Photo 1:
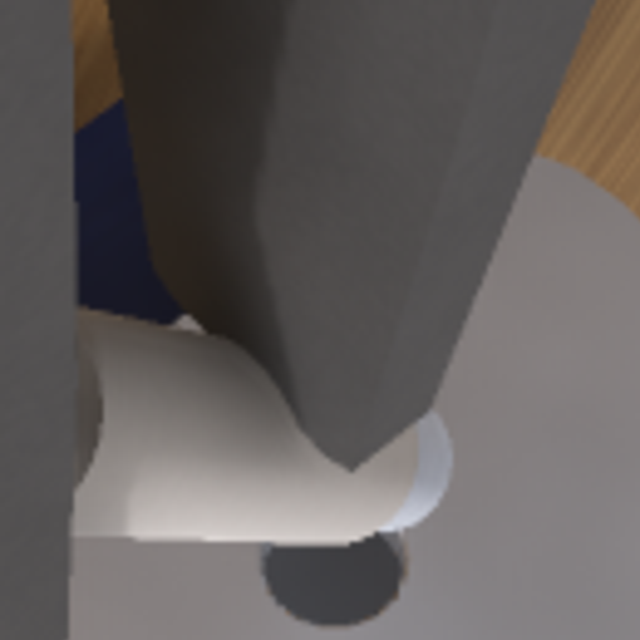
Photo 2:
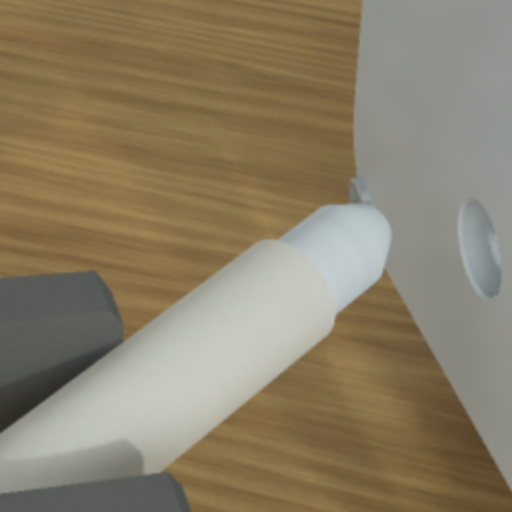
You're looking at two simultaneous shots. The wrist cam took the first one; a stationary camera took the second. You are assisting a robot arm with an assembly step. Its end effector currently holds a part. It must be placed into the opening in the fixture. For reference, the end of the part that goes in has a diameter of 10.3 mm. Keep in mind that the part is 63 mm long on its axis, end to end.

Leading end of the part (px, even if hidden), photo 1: [406, 462]
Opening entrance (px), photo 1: [333, 557]
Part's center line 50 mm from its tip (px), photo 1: [104, 426]
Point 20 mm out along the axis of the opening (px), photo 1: [340, 445]
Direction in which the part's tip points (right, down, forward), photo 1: [0.40, -0.05, 0.91]
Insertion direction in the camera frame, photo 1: [0.01, 0.34, 0.94]
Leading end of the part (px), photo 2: [370, 226]
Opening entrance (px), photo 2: [479, 249]
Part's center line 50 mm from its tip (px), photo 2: [59, 470]
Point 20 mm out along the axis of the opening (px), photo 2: [311, 282]
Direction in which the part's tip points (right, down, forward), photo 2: [0.65, -0.42, 0.63]
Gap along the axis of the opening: 10.9 mm
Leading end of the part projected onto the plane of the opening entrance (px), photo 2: [459, 209]
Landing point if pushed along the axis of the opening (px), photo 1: [399, 522]
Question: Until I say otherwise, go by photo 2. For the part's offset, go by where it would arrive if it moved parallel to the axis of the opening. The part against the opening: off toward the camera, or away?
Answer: away
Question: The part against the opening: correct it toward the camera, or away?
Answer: toward the camera
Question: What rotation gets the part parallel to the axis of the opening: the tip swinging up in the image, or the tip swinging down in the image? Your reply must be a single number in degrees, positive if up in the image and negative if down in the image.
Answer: -21
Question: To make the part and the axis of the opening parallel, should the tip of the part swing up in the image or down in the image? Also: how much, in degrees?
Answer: Down, 21°
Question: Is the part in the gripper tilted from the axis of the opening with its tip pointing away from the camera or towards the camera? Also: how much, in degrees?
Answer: Away, 25°
